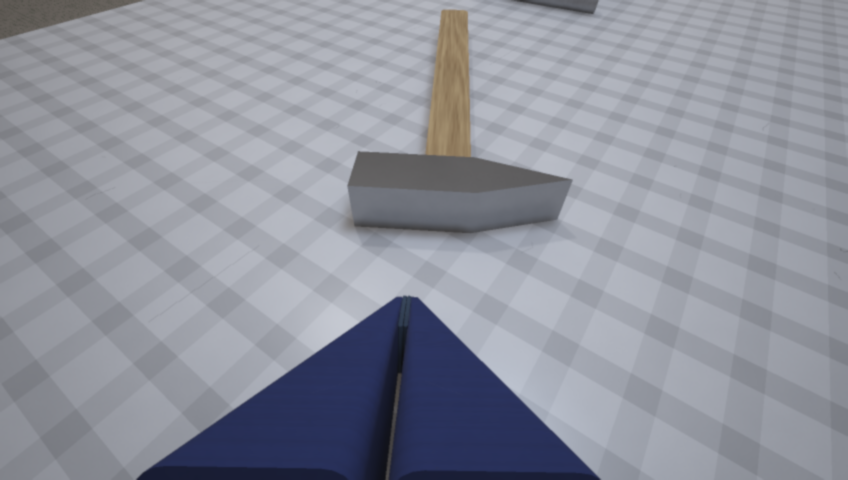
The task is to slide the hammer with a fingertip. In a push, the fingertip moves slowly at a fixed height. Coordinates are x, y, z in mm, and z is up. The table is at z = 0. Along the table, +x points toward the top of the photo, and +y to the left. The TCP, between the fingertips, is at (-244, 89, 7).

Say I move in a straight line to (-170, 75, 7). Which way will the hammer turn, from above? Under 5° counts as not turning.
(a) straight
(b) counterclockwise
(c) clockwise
a

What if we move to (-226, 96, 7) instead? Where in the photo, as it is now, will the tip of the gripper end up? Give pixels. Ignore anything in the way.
(393, 281)

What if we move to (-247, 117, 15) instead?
(334, 311)

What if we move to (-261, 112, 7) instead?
(345, 354)
